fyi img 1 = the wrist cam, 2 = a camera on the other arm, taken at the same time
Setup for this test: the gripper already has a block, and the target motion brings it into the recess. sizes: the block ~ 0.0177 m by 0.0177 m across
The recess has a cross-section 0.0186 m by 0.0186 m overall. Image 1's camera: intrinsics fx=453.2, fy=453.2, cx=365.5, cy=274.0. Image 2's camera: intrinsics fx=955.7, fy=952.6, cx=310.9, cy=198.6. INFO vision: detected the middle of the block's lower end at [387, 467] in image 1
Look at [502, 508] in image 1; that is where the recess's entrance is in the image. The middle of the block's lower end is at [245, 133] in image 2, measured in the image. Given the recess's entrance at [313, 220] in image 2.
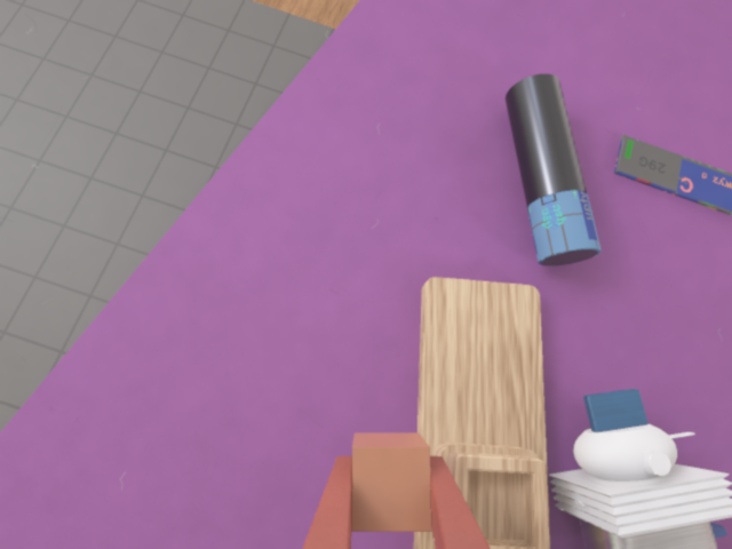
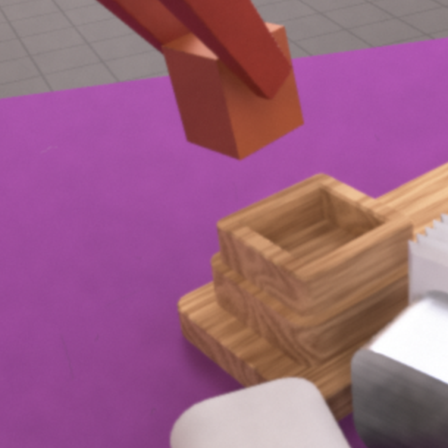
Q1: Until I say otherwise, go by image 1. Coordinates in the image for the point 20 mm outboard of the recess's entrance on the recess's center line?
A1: [534, 528]
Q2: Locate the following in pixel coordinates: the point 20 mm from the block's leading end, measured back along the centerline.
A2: [391, 486]
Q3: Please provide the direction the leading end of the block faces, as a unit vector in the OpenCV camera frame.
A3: [0.00, 0.20, 0.98]
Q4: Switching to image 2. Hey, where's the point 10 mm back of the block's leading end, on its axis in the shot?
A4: [235, 89]
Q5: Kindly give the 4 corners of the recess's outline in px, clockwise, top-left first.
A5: [242, 221], [319, 184], [386, 220], [307, 261]
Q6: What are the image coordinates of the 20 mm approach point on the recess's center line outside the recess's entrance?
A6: [306, 121]
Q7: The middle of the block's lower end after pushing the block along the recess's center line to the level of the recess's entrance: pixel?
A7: [246, 145]
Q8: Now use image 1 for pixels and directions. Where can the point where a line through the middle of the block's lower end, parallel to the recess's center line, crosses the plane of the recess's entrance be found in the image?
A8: [385, 465]
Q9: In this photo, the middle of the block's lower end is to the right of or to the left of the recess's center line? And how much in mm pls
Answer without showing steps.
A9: left, 32.3 mm
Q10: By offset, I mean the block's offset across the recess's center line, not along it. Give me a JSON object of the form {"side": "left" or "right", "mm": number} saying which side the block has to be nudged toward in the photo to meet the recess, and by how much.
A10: {"side": "right", "mm": 32.3}
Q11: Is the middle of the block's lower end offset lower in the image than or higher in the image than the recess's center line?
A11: higher
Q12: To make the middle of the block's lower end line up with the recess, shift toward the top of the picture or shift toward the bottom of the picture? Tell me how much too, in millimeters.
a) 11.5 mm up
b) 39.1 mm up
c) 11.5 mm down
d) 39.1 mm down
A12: c
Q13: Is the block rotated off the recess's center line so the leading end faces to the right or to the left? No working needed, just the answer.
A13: right
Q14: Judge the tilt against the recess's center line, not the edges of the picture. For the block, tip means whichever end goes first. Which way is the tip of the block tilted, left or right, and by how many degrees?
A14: Right, 5.0 degrees
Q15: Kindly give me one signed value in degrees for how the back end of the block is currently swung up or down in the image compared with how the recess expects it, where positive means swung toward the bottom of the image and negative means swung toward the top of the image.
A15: +4.2°
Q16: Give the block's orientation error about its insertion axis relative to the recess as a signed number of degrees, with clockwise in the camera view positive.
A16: -3.9°
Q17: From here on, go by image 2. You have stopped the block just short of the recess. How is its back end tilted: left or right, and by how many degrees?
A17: Left, 6.4°
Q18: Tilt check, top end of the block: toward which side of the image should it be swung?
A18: Right
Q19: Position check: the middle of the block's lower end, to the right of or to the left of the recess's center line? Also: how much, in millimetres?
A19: left, 11.6 mm
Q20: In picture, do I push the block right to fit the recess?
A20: Yes
